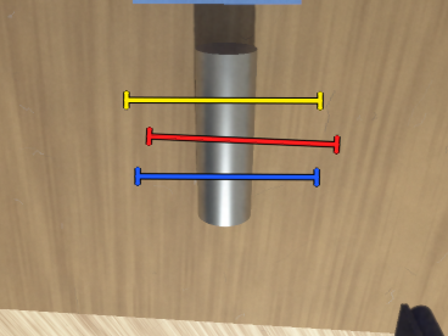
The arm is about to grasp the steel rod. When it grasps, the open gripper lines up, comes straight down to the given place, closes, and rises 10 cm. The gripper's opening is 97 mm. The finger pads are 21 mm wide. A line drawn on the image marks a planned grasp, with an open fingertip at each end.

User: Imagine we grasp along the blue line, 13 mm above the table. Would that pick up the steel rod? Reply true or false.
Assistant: true
